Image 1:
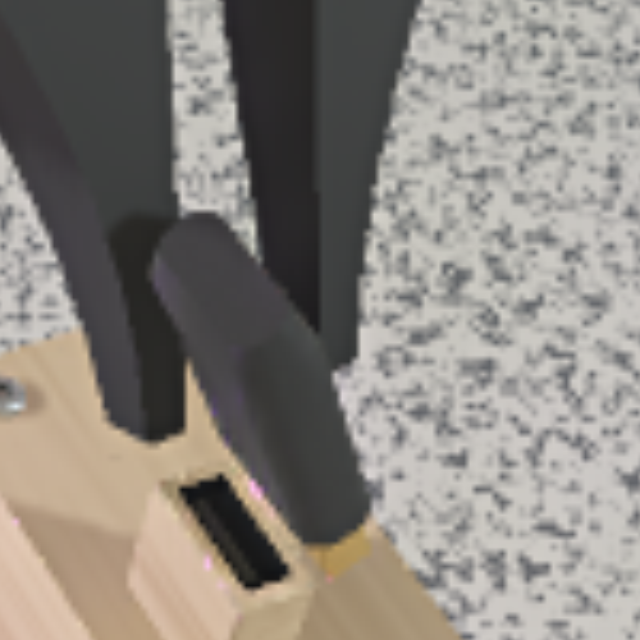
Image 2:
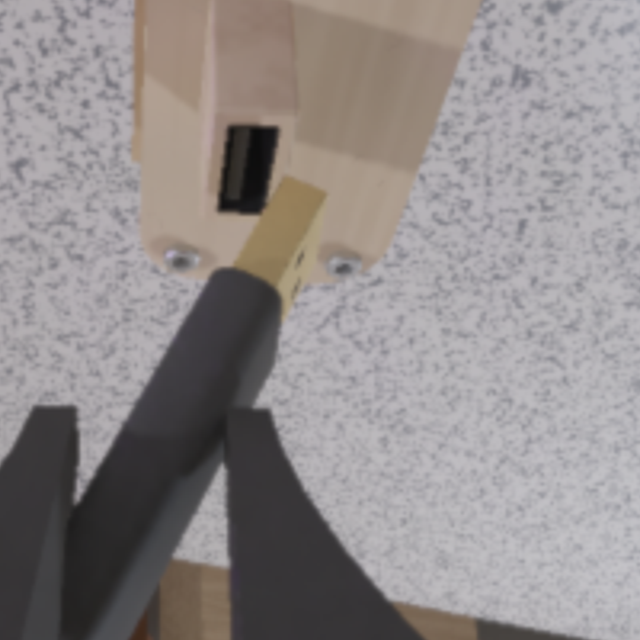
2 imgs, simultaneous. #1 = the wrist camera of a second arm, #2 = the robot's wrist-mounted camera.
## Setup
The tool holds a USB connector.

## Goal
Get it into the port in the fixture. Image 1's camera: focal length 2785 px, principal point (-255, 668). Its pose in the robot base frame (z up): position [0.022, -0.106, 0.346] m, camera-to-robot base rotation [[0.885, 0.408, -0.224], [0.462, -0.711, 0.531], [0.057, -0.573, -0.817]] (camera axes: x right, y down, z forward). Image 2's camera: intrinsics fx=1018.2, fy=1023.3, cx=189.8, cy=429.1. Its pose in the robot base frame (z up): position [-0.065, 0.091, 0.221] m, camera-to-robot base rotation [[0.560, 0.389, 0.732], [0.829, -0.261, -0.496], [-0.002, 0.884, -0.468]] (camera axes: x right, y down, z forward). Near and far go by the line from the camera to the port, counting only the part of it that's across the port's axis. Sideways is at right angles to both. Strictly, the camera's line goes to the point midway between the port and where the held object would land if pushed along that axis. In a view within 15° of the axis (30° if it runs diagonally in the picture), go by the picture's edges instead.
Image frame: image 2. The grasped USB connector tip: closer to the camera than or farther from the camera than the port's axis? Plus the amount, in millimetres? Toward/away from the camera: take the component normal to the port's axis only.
Farther, 4 mm

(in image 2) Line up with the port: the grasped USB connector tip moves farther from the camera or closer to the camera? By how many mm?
Closer, 4 mm

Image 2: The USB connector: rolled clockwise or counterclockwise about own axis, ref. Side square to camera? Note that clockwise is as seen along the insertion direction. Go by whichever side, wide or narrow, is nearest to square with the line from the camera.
Counterclockwise

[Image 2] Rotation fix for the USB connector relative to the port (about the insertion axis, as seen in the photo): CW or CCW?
CW

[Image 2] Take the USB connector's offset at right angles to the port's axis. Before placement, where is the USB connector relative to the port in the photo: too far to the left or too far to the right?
It's too far to the right.

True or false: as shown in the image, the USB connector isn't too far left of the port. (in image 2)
True

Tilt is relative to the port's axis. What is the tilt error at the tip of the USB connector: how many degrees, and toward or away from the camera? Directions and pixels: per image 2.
2° toward the camera

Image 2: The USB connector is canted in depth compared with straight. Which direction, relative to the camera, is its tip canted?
Toward the camera
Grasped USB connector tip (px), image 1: (313, 514)
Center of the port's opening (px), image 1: (234, 532)
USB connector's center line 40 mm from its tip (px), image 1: (243, 333)
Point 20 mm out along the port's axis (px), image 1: (283, 383)
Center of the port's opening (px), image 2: (246, 172)
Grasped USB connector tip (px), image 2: (301, 220)
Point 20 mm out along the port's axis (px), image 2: (252, 349)
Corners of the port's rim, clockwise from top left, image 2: (227, 123), (281, 125), (264, 215), (215, 213)
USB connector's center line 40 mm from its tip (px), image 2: (100, 579)
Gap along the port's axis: 3 mm
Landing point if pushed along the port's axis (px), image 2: (300, 194)
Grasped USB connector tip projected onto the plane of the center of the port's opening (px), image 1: (305, 536)
